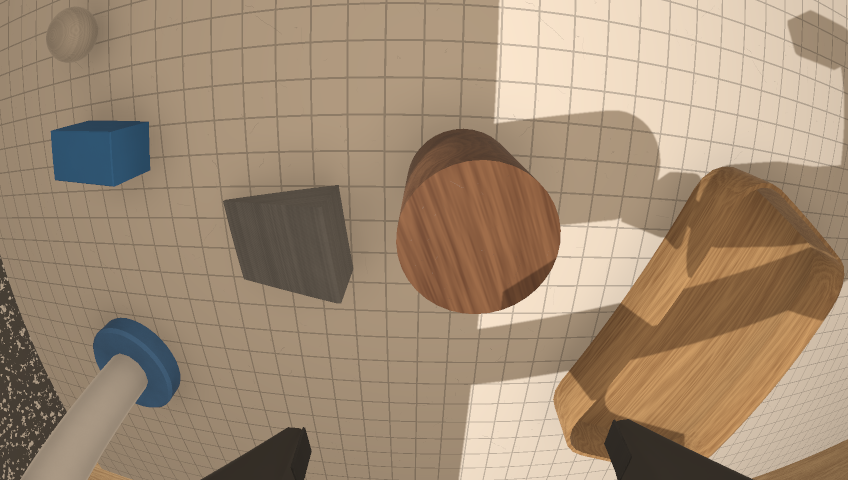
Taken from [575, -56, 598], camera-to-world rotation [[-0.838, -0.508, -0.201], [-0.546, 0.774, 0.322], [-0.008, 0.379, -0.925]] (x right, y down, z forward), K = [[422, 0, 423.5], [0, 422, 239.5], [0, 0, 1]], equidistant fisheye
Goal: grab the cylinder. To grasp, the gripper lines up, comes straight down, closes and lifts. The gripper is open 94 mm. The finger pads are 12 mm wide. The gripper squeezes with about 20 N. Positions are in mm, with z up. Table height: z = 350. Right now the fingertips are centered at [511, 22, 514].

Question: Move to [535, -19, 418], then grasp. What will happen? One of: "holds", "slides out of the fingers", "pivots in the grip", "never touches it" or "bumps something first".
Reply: holds

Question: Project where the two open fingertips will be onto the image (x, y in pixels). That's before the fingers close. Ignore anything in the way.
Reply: [352, 197] and [558, 197]
